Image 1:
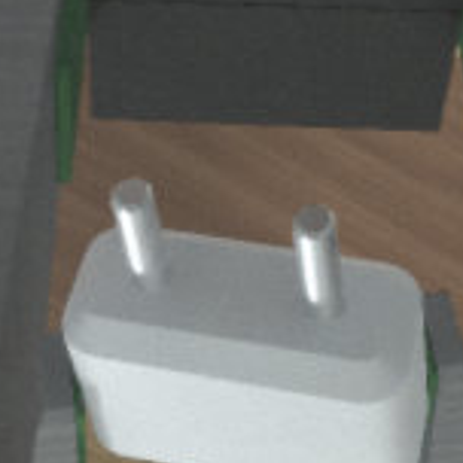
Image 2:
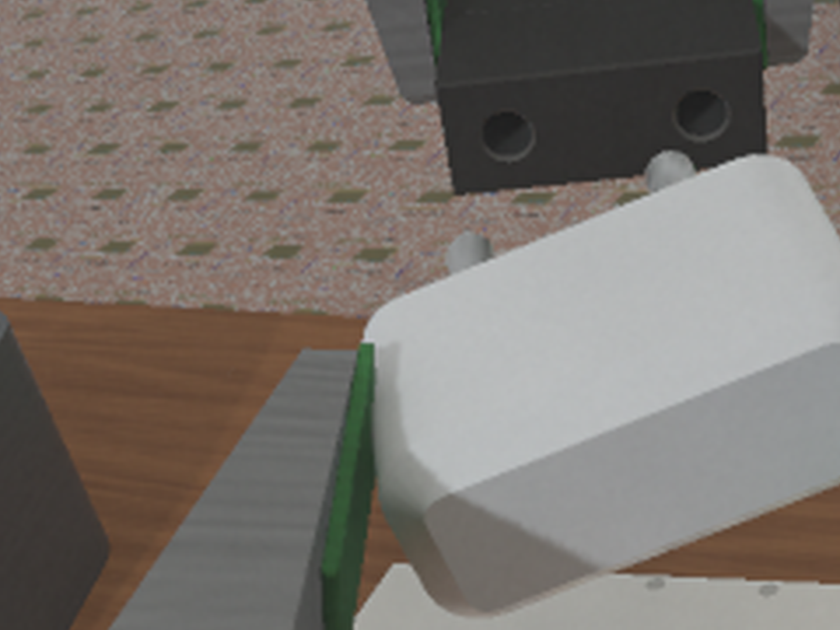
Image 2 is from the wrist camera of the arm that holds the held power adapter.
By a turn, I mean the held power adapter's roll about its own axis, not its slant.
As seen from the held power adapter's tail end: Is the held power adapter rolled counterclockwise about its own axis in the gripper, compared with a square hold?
yes
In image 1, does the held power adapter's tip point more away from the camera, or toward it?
toward
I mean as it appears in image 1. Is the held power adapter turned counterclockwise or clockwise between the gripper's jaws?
clockwise
